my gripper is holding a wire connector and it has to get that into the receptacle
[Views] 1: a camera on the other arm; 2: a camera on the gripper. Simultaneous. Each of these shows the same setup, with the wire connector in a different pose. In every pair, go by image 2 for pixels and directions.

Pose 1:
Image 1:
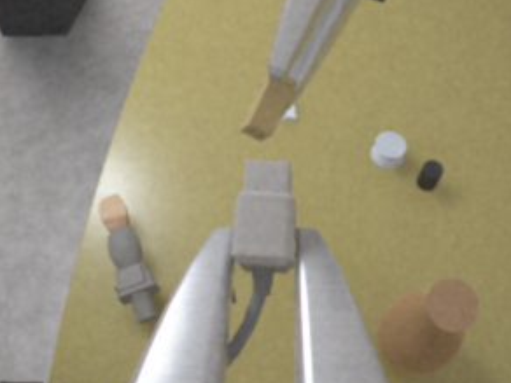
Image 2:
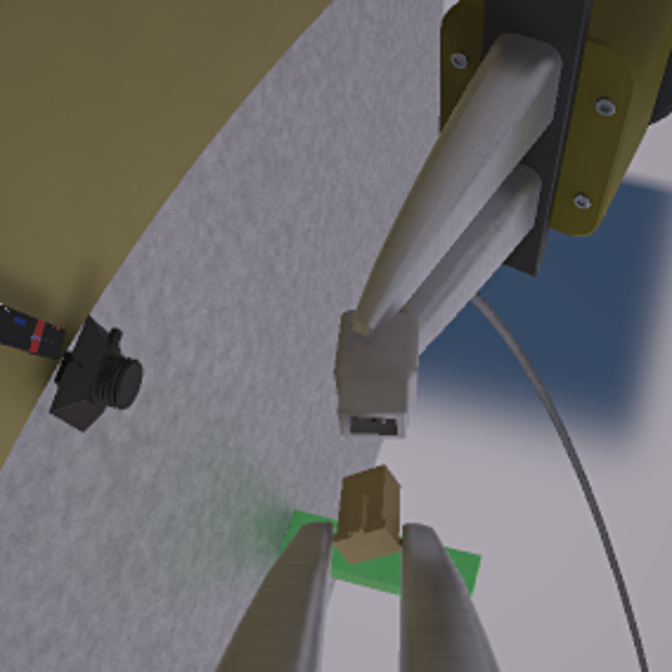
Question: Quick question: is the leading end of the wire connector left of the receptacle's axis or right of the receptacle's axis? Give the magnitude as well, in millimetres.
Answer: 1 mm right

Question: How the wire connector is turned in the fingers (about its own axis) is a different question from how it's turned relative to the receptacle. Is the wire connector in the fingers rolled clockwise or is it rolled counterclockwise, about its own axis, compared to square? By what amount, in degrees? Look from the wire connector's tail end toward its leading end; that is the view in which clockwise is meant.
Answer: 26 deg counterclockwise

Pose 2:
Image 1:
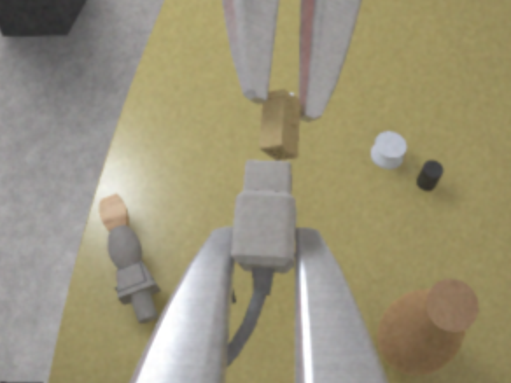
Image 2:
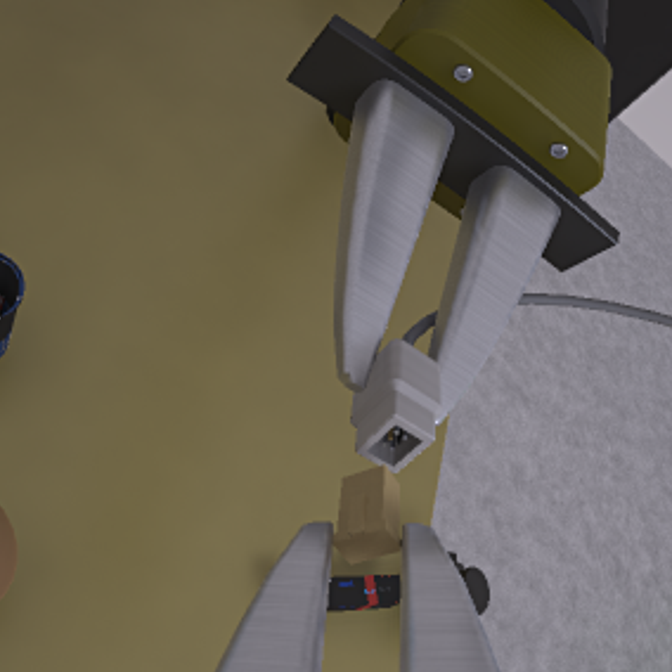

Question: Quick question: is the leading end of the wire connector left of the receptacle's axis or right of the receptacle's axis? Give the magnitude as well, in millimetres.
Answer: 4 mm left

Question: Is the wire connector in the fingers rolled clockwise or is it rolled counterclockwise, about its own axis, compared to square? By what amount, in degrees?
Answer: 26 deg counterclockwise

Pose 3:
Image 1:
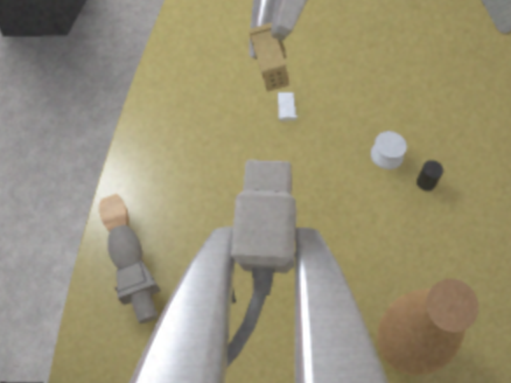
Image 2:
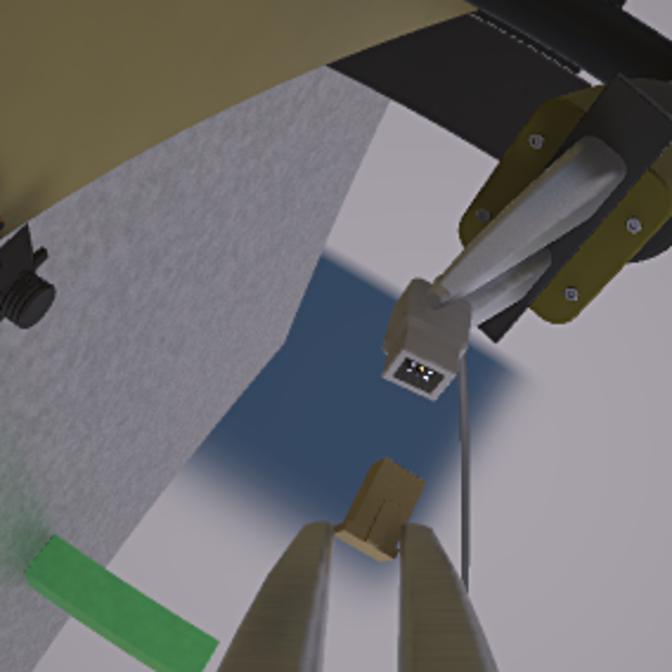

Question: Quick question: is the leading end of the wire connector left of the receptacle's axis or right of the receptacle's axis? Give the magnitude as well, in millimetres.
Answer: 0 mm

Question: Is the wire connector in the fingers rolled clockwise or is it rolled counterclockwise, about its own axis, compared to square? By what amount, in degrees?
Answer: 27 deg clockwise
